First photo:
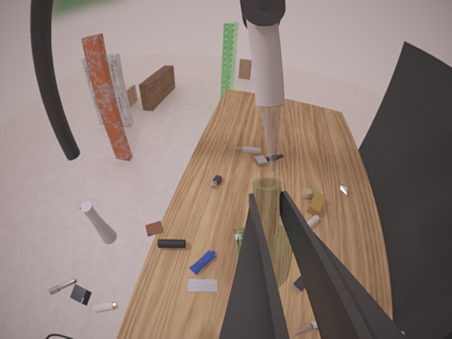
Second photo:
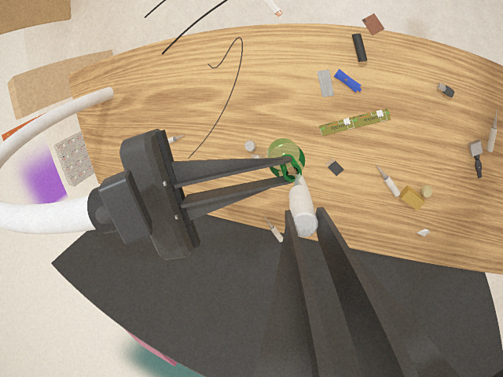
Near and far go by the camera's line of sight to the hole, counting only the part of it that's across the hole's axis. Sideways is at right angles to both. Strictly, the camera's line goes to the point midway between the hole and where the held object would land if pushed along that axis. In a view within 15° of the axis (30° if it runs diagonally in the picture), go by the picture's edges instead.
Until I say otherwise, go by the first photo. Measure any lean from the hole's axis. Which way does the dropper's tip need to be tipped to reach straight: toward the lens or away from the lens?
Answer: Toward the lens, by 6°.
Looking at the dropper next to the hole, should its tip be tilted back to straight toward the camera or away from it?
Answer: Its tip should be tilted back toward the camera.
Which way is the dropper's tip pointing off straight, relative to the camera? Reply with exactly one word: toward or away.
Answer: away
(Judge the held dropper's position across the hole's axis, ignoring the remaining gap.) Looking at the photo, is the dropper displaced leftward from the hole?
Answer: No
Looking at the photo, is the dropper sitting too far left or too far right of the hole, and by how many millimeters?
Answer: Too far right, 3.6 mm
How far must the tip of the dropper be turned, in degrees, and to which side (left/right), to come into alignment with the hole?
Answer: 2 degrees, left
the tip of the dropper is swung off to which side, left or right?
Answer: right
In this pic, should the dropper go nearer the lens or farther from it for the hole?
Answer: Nearer
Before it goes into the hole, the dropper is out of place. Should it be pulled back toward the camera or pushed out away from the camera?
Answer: Pulled back
